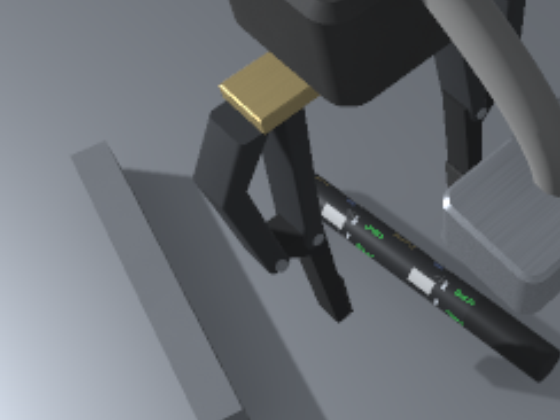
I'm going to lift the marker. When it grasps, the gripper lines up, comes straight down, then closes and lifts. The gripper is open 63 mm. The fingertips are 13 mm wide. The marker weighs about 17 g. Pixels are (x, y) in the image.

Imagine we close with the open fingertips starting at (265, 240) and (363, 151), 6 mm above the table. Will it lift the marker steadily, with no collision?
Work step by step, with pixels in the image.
Way in: clear.
The fingers overlap it by 10 mm from their tips.
Width at the pads: 15 mm
Once gripped, the pads press on it head-on.
Weight: about 17 g
Center of mass: (422, 273), 67 mm horizontally from the middle of where it's gripped
The pads can hold that.
Answer: Yes.
